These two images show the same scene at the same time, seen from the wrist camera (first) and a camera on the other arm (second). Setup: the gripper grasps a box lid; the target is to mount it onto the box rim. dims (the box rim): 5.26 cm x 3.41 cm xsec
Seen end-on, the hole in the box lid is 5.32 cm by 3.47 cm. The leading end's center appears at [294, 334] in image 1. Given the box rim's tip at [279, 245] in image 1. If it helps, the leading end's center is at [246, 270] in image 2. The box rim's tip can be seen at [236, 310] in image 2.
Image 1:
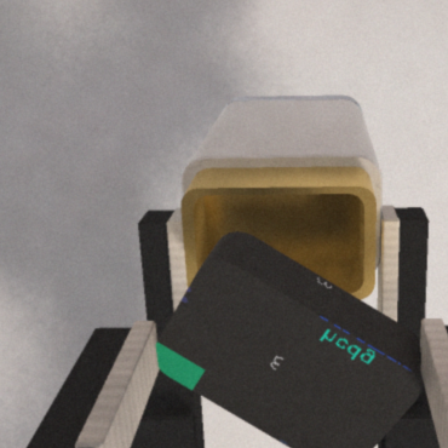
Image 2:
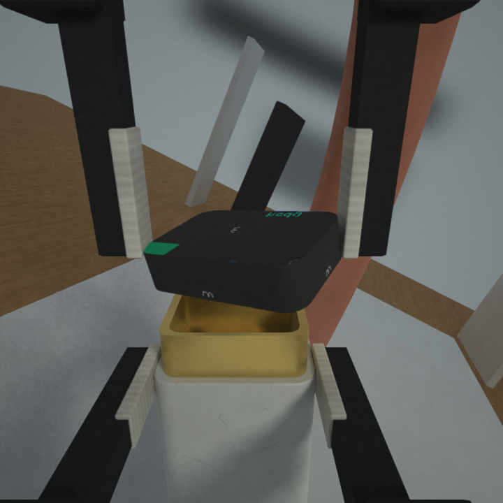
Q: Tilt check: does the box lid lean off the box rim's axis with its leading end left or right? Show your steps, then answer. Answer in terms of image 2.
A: Leading end at [246, 270]
10 mm back along its center line: [240, 242]
If it were straight, that would be at [246, 241]
The difference has a component of 5.8 px left
At about 3.17 px/mm, that's 5.8 / 3.17 = 1.8 mm
Its tail end leans asin(1.8 / 10) = 10° that way, so its leading end points right
So: right
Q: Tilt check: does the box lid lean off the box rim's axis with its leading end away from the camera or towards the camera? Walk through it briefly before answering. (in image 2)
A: If it were straight, the box lid would be seen about 66° from end-on
It's seen about 63° from end-on
Its tail end leans 66 - 63 = 3° towards the camera, so its leading end points away from the camera
So: away
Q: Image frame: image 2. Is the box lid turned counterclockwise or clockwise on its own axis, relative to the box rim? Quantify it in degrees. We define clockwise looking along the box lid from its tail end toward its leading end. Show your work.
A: Across its leading end, its midline runs from [183, 263] to [327, 280]
Matched to the box rim, that would run from [164, 284] to [331, 256]
So it's rolled about 31° clockwise
So: 31° clockwise
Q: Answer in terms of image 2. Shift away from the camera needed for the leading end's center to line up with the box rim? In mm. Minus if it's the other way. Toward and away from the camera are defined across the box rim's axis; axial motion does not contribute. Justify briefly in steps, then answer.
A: Image 2: leading end at [246, 270], box rim at [236, 310]
Image 1: leading end at [294, 334], box rim at [279, 245]
Let g be the gap along the axis, d the offset away from image 2's camera, and s the offset to the right in image 2
s ≈ 3.9 mm
In image 2 it looks 12.5 mm out along the axis: 0.86 g + 0.5 d - 0.01 s = 12.5
In image 1 it looks 20.9 mm out along the axis: 0.43 g - 0.89 d - 0.17 s = 20.9
Solving: g = 22.4 mm, d = -13.4 mm
So: 13.4
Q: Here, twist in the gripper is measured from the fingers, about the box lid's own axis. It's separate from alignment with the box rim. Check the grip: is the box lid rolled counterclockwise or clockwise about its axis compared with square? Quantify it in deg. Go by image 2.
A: 30° clockwise
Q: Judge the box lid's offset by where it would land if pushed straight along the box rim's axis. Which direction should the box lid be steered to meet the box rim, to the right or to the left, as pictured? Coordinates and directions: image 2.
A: It should be steered to the left.
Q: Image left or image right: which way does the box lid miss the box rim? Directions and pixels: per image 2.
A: Image right
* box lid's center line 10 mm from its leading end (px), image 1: [285, 360]
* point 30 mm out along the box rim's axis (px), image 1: [272, 302]
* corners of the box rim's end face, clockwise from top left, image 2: [176, 289], [299, 289], [311, 335], [155, 335]
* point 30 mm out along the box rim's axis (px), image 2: [234, 235]
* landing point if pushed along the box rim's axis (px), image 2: [247, 329]
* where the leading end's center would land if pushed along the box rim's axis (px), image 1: [297, 289]
